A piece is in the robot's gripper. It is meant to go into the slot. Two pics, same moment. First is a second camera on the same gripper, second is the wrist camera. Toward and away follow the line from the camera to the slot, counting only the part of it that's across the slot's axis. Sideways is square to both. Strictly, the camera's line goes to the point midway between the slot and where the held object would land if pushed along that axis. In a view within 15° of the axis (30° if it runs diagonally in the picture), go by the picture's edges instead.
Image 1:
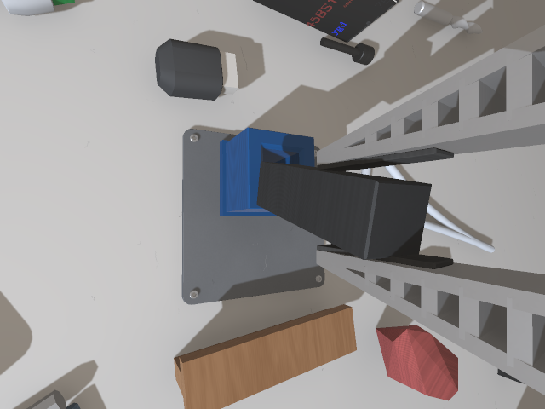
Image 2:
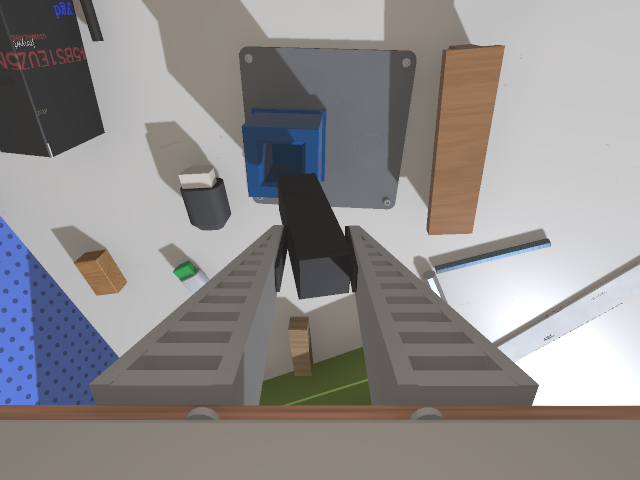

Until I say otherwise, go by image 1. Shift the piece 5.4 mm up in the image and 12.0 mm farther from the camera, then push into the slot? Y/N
No. Tilt the piece's tail end 14° up in the image and 7° farther from the camera, pivoting on its tip. Then make that move, and guide it straight in.
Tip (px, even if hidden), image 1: (277, 184)
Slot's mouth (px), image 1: (283, 170)
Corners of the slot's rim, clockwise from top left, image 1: (264, 147), (301, 151), (302, 192), (265, 190)
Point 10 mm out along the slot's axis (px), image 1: (294, 166)
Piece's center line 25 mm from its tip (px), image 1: (306, 193)
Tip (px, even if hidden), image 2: (296, 191)
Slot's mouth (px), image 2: (281, 165)
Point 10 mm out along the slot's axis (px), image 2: (278, 172)
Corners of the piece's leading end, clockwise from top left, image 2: (277, 176), (313, 173), (313, 205), (279, 208)
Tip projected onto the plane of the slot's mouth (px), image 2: (298, 183)
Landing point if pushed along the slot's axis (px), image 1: (266, 187)
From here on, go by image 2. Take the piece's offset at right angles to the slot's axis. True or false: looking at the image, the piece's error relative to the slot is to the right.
True
